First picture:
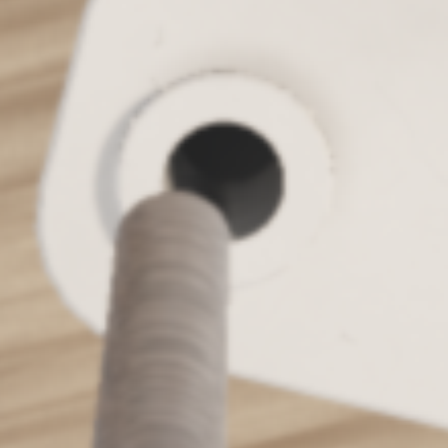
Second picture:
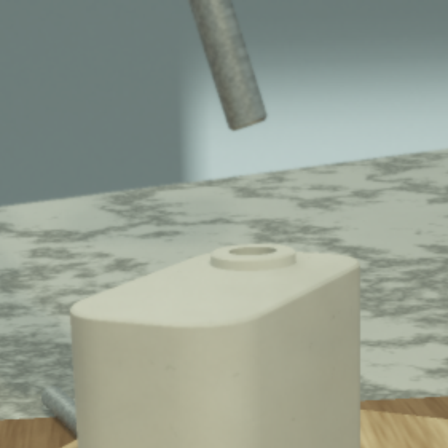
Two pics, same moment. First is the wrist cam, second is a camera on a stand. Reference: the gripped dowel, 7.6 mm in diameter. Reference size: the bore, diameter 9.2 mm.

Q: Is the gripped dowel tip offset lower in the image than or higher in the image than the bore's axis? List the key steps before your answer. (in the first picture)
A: Tip at (173, 239), bore at (223, 181)
Gap along the axis ≈ 23.3 mm
Pushed straight in, it lands at (184, 192)
Its miss has a component of 10.1 px toward the bottom of the picture
Scale that way ≈ 13.44 px/mm
Offset = 10.1 / 13.44 = 0.8 mm
Final answer: lower
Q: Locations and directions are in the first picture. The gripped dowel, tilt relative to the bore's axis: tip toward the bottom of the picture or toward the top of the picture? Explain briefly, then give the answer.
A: Tip at (173, 239)
20 mm back along its center line: (163, 382)
If it were straight, that would be at (161, 289)
The difference has a component of 95.3 px toward the bottom of the picture
At about 16.72 px/mm, that's 95.3 / 16.72 = 5.7 mm
Its tail end leans asin(5.7 / 20) = 17° that way, so its tip points toward the top of the picture
Final answer: up
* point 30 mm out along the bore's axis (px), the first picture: (215, 242)
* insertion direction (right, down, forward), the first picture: [-0.04, -0.05, 1.00]
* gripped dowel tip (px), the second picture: (249, 125)
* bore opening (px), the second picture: (252, 251)
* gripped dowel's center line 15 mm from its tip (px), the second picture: (224, 48)
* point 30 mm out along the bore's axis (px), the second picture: (249, 90)
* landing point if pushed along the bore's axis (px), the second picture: (251, 248)
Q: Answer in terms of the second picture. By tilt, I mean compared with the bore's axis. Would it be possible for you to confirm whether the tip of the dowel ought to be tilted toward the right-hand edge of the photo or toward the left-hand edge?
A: It ought to be tilted toward the left-hand edge.
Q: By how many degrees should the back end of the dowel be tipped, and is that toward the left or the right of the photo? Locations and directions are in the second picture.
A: 16°, toward the right.
